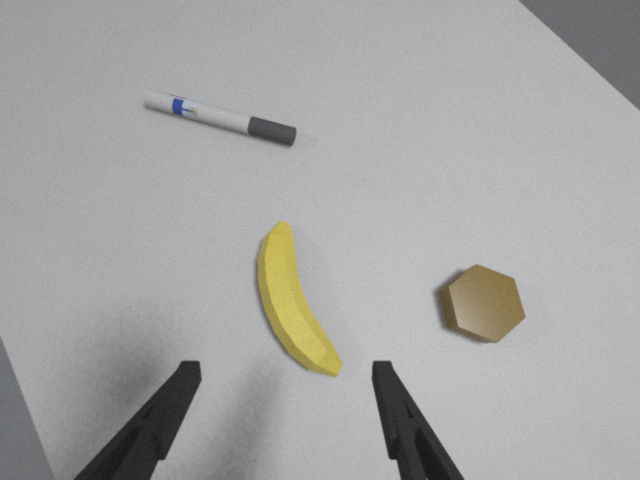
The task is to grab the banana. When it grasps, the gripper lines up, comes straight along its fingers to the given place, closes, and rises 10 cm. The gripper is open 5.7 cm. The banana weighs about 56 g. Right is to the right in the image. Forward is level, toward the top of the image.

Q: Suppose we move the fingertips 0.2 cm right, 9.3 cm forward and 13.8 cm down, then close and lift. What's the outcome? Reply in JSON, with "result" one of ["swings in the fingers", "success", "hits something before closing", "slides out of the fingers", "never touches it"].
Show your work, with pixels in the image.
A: Open fingertips: (270, 235) and (342, 235)
Their height above the table: 1.6 cm
Way in: a finger hits the banana at (267, 245).
Answer: {"result": "hits something before closing"}

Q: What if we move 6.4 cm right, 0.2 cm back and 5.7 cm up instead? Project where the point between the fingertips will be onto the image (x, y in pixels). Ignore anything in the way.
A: (613, 397)

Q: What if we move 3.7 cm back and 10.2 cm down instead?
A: (299, 429)

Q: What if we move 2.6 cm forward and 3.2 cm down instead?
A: (294, 305)

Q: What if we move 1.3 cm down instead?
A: (289, 368)

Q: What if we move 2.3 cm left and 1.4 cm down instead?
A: (226, 368)

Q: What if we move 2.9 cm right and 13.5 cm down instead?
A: (343, 360)

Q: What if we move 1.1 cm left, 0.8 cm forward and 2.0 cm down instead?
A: (263, 347)
